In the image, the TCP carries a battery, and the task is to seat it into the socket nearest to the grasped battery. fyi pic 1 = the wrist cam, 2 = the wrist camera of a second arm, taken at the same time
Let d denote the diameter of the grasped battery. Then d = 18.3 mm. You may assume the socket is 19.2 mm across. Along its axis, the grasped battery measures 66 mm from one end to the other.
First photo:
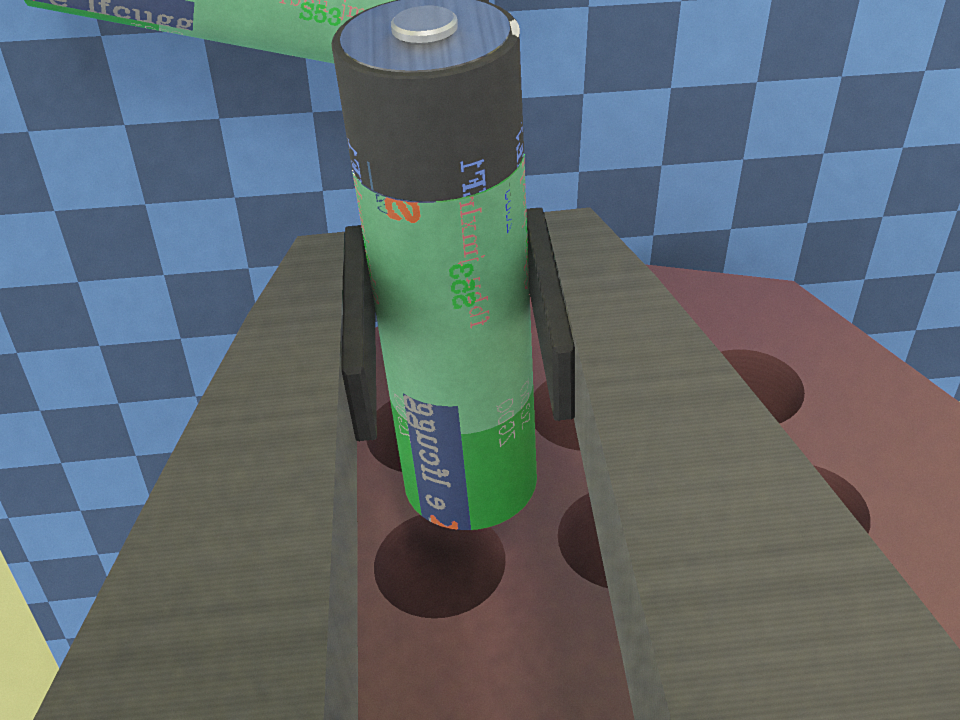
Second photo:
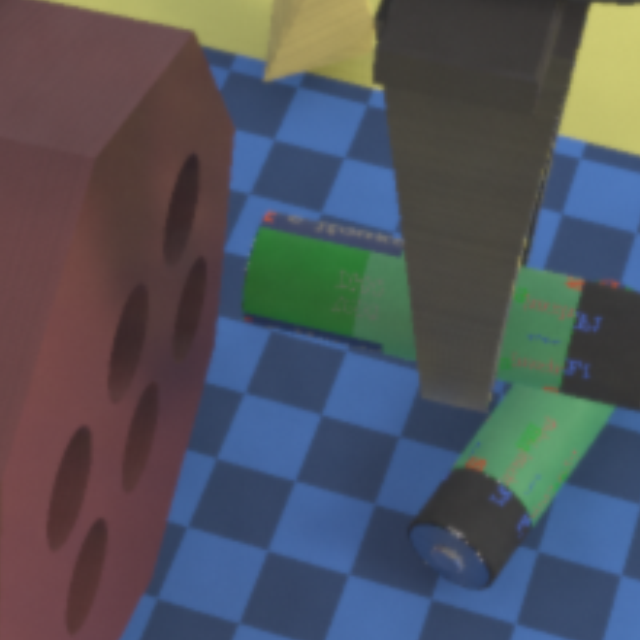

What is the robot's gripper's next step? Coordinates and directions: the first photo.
Shift the battery 5.8 mm left and 2.3 mm to the near side. Then push it straight in.
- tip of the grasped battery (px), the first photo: [470, 479]
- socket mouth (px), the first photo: [439, 562]
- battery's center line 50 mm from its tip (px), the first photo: [438, 165]
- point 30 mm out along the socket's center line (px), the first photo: [418, 415]
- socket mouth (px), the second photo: [182, 211]
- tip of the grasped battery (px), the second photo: [256, 266]
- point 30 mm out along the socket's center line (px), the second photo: [361, 251]
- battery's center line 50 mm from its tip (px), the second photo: [563, 334]
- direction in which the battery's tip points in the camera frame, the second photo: [-0.96, -0.22, 0.15]
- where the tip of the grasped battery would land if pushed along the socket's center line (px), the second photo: [171, 247]
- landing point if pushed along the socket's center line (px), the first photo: [477, 544]
